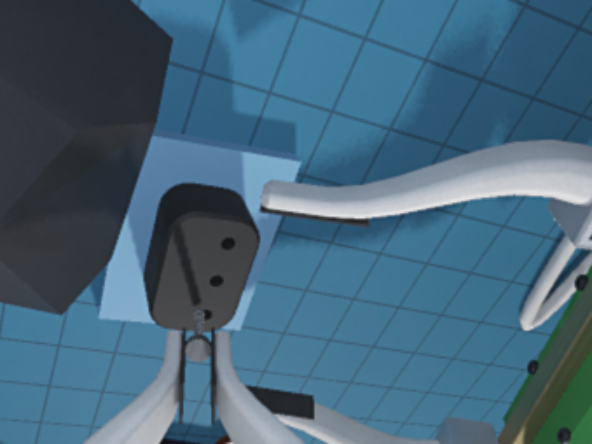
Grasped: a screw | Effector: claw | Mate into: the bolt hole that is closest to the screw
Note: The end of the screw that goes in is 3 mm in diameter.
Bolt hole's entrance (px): (205, 315)
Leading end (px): (199, 312)
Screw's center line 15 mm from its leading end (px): (198, 336)
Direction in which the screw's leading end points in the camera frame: [0.01, -0.48, 0.88]
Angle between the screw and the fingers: 0°
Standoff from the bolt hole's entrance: 0.0014 m
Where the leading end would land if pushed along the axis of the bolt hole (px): (198, 310)
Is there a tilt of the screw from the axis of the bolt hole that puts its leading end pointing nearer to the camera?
No
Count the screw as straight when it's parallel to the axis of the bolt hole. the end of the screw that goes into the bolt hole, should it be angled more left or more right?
left
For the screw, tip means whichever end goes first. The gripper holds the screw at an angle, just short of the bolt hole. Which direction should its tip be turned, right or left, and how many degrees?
Left, 7 degrees
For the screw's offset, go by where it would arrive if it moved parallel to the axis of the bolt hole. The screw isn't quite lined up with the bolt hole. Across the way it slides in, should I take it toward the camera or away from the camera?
away
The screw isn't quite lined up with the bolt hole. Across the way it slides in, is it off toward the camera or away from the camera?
toward
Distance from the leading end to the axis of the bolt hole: 0.0033 m
